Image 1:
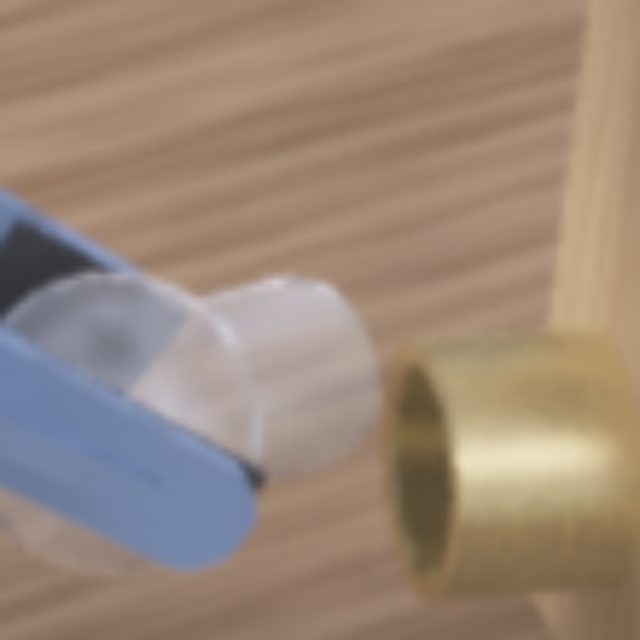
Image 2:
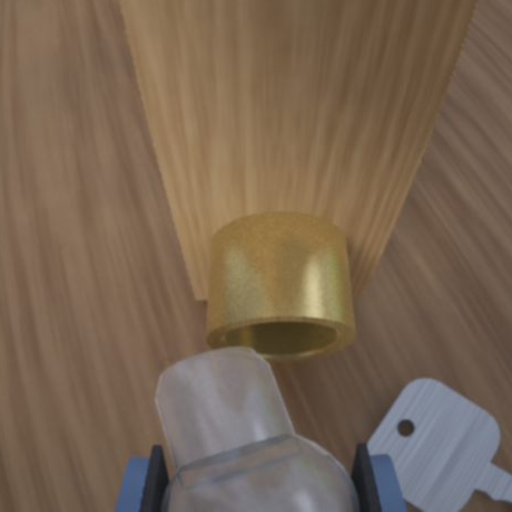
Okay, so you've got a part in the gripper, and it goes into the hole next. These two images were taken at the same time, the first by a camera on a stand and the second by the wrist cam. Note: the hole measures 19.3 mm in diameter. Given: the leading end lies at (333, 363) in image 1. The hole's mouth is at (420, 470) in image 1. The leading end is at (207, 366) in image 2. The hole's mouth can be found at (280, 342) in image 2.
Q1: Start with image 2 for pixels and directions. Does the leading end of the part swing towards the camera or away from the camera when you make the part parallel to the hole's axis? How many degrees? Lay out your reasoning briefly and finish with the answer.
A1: If it were straight, the part would be seen about 75° from end-on
It's seen about 74° from end-on
Its back end leans 75 - 74 = 1° towards the camera, so its leading end points away from the camera
=> 1° towards
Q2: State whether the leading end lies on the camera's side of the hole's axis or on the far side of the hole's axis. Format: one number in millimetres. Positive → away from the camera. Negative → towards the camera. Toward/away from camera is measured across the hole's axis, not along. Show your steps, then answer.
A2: Image 2: leading end at (207, 366), hole at (280, 342)
Image 1: leading end at (333, 363), hole at (420, 470)
Let g be the gap along the axis, d the offset away from image 2's camera, and s the offset to the right in image 2
s ≈ -11.7 mm
In image 2 it looks 3.7 mm out along the axis: 0.95 g + 0.3 d + 0.02 s = 3.7
In image 1 it looks -10.8 mm across the axis (down is positive): 0.82 d + 0.57 s = -10.8
Solving: g = 5.7 mm, d = -5.0 mm
=> -5.0
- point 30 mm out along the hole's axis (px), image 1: (111, 493)
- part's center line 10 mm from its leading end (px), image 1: (246, 387)
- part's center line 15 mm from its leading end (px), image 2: (237, 458)
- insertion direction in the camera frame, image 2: [-0.01, -0.80, 0.60]
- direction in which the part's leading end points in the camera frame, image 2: [-0.32, -0.76, 0.57]
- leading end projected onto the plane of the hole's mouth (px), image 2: (208, 332)
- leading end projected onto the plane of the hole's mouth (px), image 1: (391, 359)
